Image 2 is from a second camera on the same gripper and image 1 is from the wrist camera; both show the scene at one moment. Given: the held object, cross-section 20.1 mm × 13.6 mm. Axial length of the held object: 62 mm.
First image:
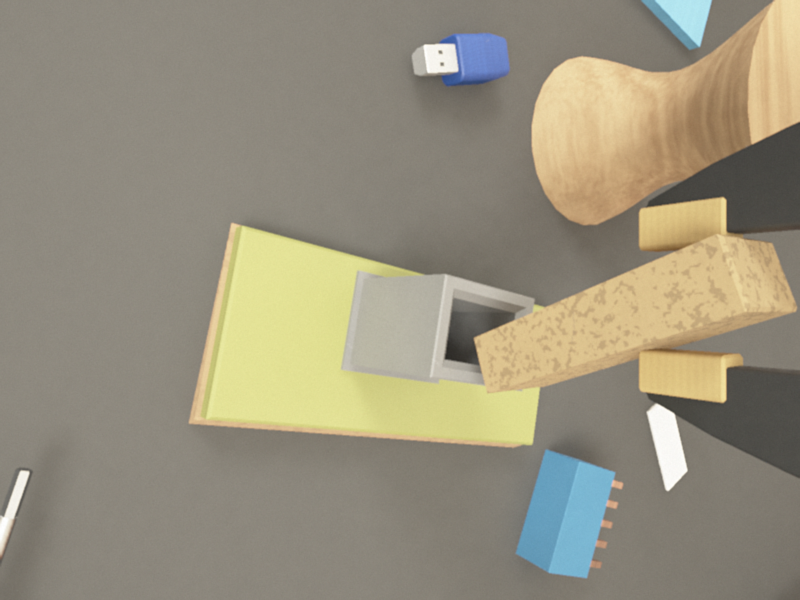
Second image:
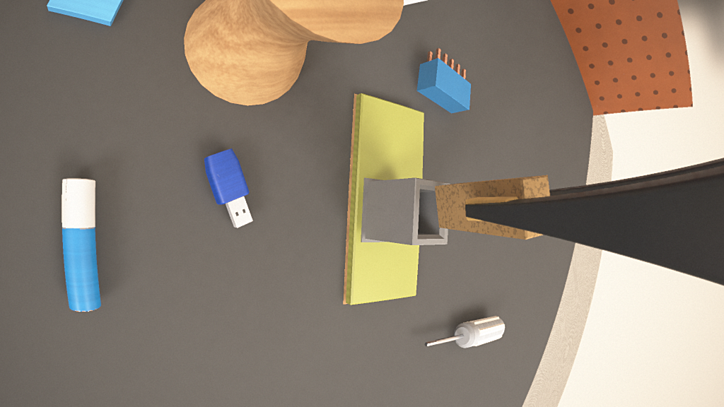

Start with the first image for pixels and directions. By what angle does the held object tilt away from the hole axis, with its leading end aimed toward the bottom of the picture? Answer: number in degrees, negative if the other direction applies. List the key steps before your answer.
Leading end at [507, 363]
50 mm back along its center line: [696, 296]
If it were straight, that would be at [705, 387]
The difference has a component of 90.6 px toward the top of the picture
At about 5.44 px/mm, that's 90.6 / 5.44 = 16.7 mm
Its back end leans asin(16.7 / 50) = 20° that way, so its leading end points toward the bottom of the picture
Final answer: 20
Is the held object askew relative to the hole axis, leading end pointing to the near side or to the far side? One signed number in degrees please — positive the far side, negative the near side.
0
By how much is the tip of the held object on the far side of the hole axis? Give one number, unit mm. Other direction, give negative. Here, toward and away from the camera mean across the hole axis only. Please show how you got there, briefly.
The first image: leading end at [507, 363], hole at [486, 335]
The second image: leading end at [448, 205], hole at [432, 212]
Let g be the gap along the axis, d the offset away from the first image's camera, and s the offset downward in the first image
s ≈ 6.5 mm
In the first image it looks 5.6 mm out along the axis: 0.68 g + 0.73 d - 0.02 s = 5.6
In the second image it looks -3.9 mm across the axis (down is positive): -1.0 d - 0.05 s = -3.9
Solving: g = 4.6 mm, d = 3.6 mm
Final answer: 3.6
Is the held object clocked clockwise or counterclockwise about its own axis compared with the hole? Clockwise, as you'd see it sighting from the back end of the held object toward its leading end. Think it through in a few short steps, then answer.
Across its leading end, its midline runs from [501, 339] to [513, 388]
Matched to the hole, that would run from [505, 340] to [510, 388]
So it's rolled about 11° counterclockwise
Final answer: Counterclockwise
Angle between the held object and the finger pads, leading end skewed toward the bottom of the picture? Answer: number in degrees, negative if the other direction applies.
19
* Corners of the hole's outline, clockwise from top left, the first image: [458, 297], [520, 313], [513, 371], [449, 360]
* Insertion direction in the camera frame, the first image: [-0.57, 0.00, 0.82]
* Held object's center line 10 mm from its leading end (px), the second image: [459, 205]
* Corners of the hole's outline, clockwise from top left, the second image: [422, 188], [444, 191], [442, 234], [420, 235]
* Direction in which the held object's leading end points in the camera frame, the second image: [-0.27, 0.00, 0.96]
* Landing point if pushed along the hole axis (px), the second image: [441, 205]
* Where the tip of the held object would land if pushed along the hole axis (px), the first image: [494, 362]
